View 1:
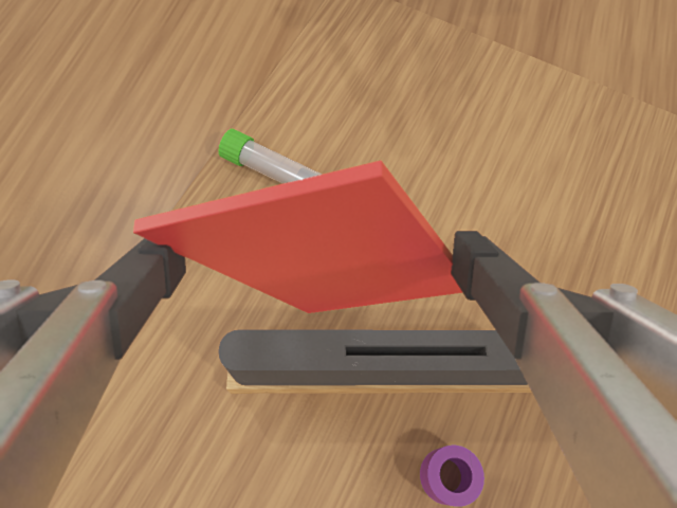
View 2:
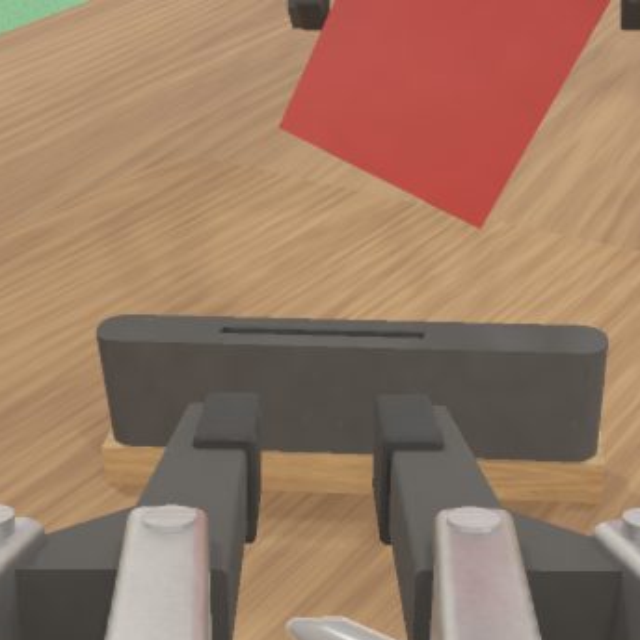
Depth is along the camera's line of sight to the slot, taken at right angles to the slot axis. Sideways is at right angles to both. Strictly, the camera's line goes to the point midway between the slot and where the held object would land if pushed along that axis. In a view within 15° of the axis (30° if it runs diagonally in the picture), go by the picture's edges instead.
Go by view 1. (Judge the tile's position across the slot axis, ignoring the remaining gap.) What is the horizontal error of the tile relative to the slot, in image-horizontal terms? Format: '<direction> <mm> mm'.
left 18.9 mm
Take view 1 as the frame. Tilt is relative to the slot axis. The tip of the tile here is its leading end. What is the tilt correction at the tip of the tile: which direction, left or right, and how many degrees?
Left, 21°
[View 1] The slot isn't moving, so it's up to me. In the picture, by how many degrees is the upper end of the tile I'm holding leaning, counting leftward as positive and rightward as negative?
21°
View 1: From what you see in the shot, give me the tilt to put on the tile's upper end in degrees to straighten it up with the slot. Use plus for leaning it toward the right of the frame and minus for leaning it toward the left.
21°
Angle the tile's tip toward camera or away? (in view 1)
toward
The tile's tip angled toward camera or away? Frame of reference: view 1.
away
